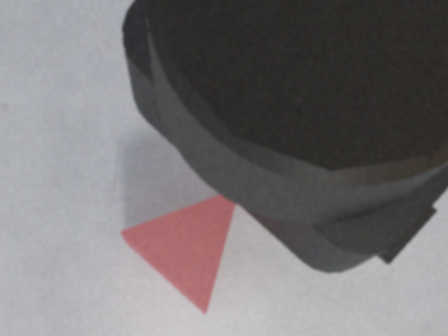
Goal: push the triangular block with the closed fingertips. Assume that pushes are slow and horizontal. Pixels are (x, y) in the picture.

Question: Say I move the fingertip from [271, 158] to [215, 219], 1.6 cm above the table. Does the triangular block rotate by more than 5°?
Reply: No.
